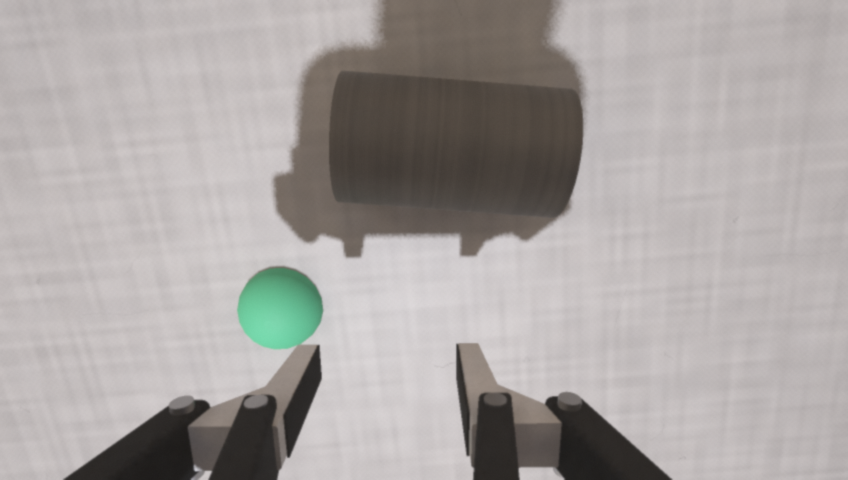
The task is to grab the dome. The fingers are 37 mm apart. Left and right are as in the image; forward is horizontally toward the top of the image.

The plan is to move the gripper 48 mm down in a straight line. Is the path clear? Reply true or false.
true
